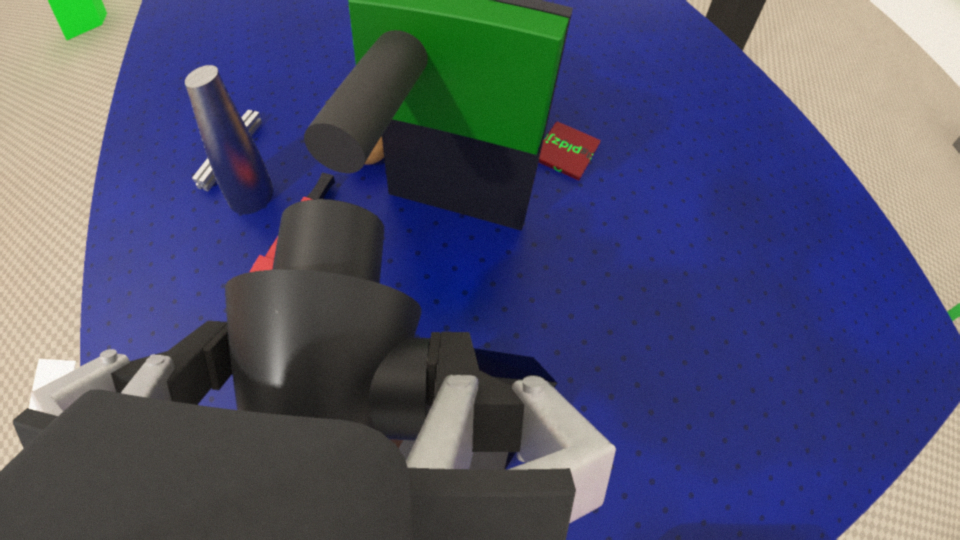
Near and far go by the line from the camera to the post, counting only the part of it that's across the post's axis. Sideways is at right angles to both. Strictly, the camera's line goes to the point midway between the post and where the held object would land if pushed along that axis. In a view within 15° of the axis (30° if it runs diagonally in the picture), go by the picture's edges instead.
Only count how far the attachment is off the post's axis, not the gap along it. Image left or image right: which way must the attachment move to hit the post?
Image left

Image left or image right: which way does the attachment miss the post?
Image right

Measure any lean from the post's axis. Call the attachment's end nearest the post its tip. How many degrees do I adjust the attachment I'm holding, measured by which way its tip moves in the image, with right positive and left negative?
19.3°

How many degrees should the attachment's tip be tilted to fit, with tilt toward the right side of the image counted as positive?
19.3°

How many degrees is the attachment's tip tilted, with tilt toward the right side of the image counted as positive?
-19.3°
